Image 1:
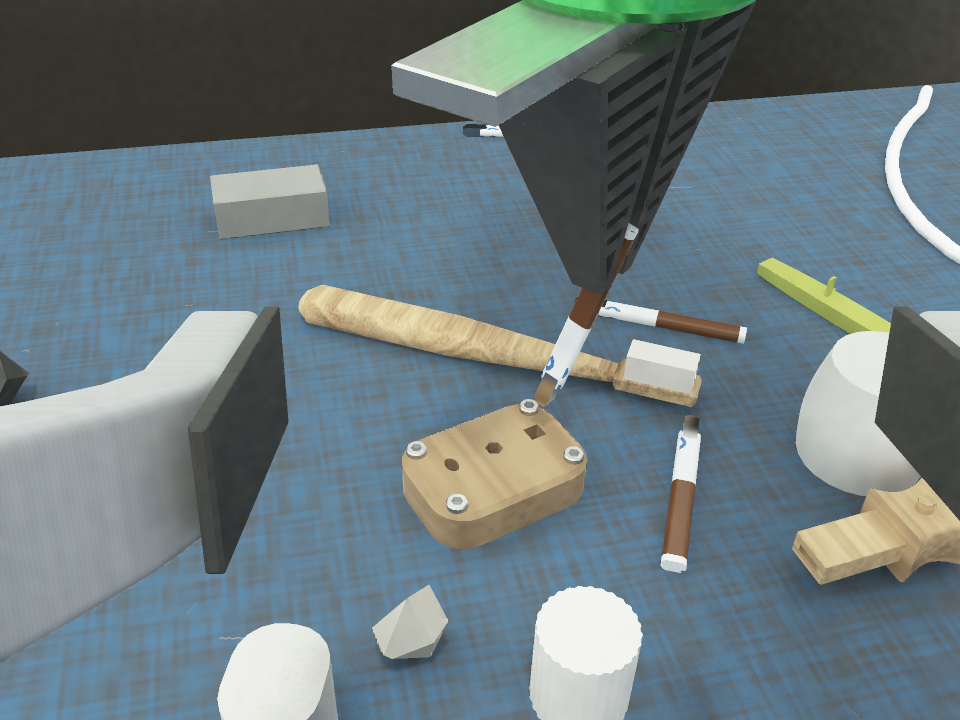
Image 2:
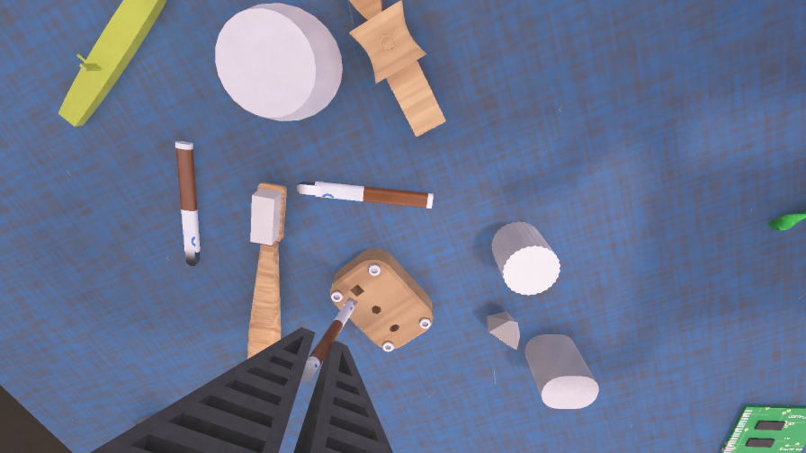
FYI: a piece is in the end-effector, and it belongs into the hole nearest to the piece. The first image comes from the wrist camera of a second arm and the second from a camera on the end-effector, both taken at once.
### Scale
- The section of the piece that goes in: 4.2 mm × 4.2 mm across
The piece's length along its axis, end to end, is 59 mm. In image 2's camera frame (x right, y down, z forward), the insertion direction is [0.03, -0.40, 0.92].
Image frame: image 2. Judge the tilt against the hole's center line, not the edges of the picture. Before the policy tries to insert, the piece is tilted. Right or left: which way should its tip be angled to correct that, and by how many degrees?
Left, 7 degrees

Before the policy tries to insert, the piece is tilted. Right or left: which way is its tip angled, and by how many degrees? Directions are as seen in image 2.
Right, 7 degrees

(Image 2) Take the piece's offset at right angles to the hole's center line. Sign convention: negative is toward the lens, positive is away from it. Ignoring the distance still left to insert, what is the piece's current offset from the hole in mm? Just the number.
-1

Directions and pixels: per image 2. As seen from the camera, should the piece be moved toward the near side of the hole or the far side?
far

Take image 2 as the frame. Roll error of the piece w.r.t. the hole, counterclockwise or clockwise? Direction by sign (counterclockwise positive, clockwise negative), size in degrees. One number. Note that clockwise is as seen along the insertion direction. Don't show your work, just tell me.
+24

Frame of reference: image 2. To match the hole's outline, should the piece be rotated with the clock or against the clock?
with

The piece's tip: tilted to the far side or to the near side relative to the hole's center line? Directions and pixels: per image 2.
Far side

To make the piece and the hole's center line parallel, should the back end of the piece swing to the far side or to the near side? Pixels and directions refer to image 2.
Far side
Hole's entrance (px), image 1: (534, 431)
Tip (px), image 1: (541, 402)
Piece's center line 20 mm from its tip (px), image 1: (568, 347)
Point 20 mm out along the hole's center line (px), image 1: (539, 377)
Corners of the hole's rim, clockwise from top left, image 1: (523, 429), (537, 424), (546, 434), (532, 439)
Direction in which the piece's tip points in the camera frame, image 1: [-0.31, 0.75, 0.59]
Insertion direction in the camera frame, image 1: [-0.02, 0.78, 0.62]
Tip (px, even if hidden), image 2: (352, 301)
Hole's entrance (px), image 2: (357, 290)
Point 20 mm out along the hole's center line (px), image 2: (350, 317)
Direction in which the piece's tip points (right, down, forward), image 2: [0.07, -0.13, 0.99]
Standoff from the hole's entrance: 11 mm
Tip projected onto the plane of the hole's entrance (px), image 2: (355, 288)
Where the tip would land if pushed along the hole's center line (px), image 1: (539, 431)
